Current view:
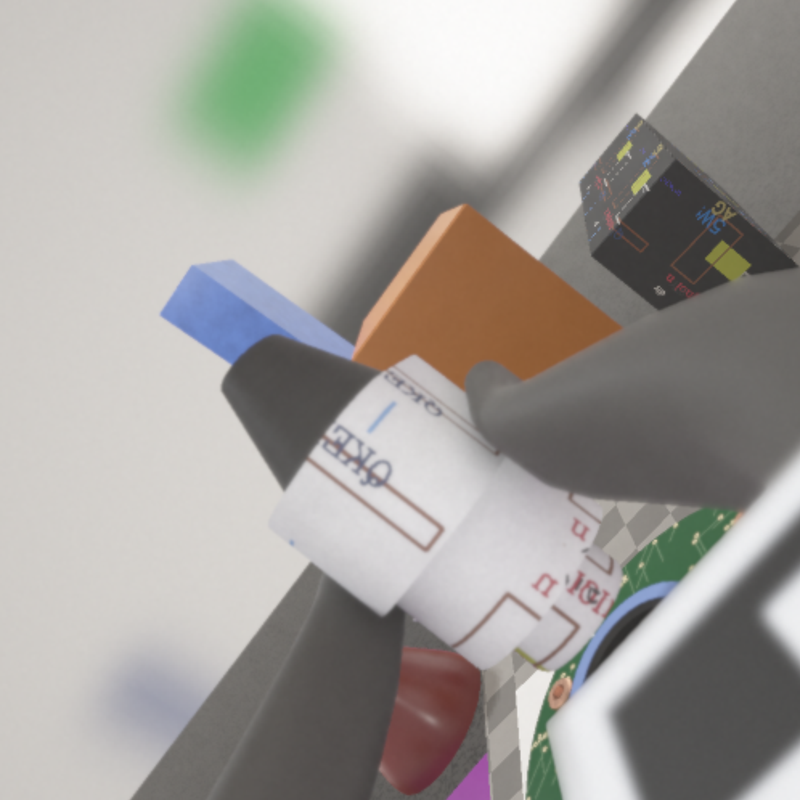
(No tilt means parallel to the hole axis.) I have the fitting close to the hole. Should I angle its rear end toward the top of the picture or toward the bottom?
Bottom
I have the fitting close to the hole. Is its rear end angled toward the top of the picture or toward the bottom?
Top
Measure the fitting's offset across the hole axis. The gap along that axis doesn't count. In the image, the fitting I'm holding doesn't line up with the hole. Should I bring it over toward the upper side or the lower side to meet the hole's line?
lower
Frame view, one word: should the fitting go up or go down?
down
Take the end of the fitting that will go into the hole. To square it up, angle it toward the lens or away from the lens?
Away from the lens
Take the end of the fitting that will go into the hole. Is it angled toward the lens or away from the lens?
Toward the lens
